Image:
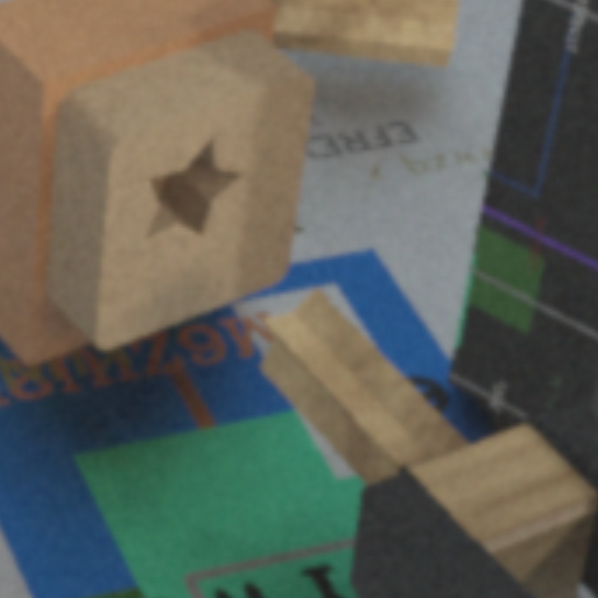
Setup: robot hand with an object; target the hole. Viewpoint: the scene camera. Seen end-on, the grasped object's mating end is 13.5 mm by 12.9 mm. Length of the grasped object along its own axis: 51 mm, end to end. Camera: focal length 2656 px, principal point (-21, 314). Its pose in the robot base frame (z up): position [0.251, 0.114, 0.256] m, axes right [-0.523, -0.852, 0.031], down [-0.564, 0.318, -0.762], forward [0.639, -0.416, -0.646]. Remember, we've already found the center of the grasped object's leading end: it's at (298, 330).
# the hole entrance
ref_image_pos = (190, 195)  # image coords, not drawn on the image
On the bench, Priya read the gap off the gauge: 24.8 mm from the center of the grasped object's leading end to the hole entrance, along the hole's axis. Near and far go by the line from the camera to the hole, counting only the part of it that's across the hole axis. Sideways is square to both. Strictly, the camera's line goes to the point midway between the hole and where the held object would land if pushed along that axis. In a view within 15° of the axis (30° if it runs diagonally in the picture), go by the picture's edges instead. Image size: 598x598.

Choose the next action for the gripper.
Tilt the object's rear end 3 deg up in the image and 3 deg away from the camera, pivoting on its leading end. Shift the object 3.3 mm up in the image and 5.2 mm toward the camera. Then guide it straight in.

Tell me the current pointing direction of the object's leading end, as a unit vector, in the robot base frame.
[1.00, -0.07, -0.01]

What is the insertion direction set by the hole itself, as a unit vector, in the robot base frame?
[1.00, 0.00, 0.00]

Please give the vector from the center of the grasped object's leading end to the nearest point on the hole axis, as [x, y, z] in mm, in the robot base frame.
[0.0, 0.7, 6.1]

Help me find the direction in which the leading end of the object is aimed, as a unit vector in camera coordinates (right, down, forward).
[-0.47, -0.58, 0.67]

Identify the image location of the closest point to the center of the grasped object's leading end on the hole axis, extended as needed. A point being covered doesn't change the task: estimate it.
(299, 296)

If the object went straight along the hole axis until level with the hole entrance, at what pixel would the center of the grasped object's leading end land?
(191, 228)
